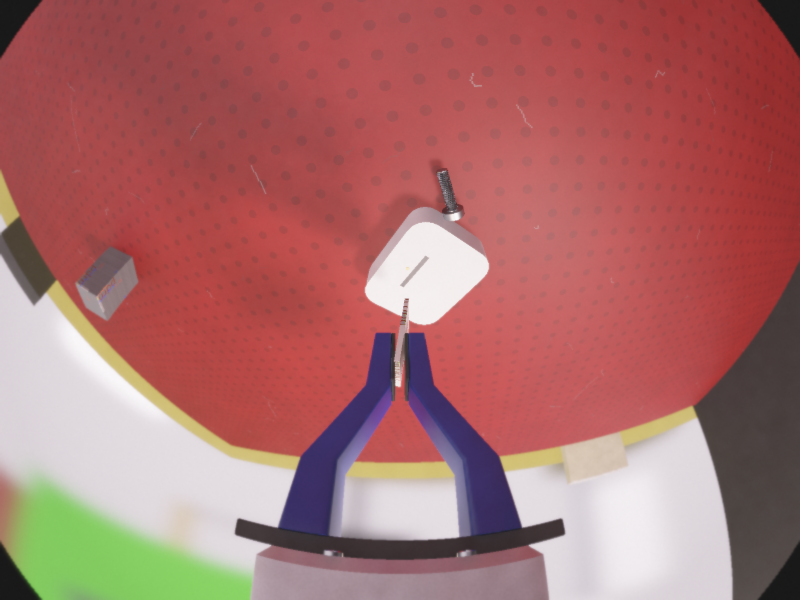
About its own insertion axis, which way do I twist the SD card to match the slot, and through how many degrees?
Clockwise, through 33 degrees.
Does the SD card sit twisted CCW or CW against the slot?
It sits twisted 33° CCW.
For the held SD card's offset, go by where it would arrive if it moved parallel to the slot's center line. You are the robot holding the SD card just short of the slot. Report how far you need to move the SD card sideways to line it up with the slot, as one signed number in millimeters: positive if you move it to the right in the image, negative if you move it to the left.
+2.8 mm
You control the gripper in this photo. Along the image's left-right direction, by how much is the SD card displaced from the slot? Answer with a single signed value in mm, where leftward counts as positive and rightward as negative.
+2.8 mm
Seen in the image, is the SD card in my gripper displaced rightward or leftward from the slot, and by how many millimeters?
Leftward, 2.8 mm
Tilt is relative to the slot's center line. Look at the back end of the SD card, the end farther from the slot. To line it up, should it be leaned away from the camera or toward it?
Toward it
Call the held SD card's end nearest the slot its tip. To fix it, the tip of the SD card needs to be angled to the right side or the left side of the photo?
It needs to be angled to the left side.
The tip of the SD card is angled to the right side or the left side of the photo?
It is angled to the right side.
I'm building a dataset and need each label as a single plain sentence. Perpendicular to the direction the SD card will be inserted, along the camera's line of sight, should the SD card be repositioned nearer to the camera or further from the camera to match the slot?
It should be repositioned nearer to the camera.
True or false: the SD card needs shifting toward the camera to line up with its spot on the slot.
True
